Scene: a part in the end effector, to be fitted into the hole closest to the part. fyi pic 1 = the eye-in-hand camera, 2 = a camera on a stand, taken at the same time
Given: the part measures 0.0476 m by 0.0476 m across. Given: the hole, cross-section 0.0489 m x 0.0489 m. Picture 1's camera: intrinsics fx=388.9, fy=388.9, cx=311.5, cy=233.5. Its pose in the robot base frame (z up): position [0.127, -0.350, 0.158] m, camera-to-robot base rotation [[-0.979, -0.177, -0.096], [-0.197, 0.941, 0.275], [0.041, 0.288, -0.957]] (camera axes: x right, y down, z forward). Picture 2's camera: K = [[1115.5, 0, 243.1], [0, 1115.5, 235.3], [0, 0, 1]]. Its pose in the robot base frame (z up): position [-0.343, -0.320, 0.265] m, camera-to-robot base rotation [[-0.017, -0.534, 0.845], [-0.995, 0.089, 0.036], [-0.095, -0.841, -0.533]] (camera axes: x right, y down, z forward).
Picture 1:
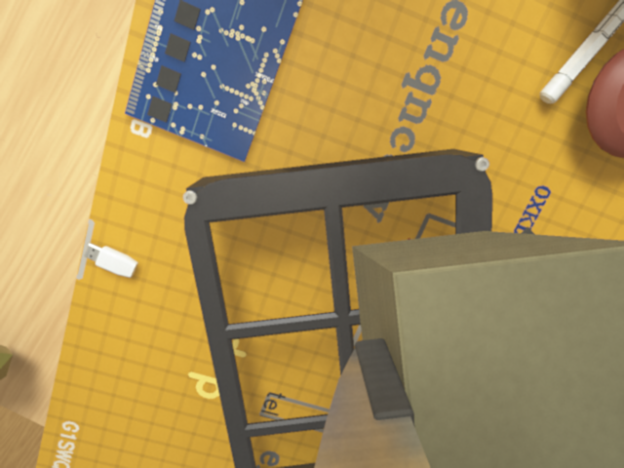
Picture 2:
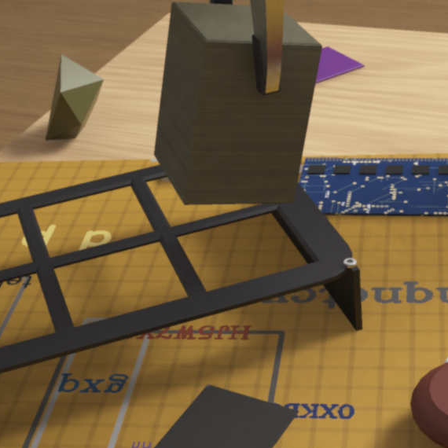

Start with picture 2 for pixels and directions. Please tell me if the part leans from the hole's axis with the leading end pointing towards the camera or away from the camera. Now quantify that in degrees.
4° towards
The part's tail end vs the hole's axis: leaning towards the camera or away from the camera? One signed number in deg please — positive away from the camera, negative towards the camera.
4
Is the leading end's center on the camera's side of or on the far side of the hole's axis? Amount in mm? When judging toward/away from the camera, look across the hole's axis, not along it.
0.1 mm to the camera's side
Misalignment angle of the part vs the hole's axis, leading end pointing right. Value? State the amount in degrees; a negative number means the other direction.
-14
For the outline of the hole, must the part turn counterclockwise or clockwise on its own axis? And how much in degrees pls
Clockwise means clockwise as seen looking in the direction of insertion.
0°
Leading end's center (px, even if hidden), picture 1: x=425, y=304
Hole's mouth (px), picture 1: x=402, y=256
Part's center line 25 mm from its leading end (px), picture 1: x=450, y=323
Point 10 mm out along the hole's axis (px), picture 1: x=408, y=264
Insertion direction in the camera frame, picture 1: [-0.04, -0.29, 0.96]
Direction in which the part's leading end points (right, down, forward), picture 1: [-0.01, -0.04, 1.00]
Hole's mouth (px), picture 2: x=243, y=246
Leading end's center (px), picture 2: x=221, y=179
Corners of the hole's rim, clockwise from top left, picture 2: x=175, y=233, x=276, y=207, x=315, y=259, x=206, y=289
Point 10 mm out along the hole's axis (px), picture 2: x=240, y=226
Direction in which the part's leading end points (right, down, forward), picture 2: [-0.14, 0.88, 0.45]
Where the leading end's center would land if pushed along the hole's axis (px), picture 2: x=230, y=247
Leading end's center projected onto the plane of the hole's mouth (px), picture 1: x=400, y=268
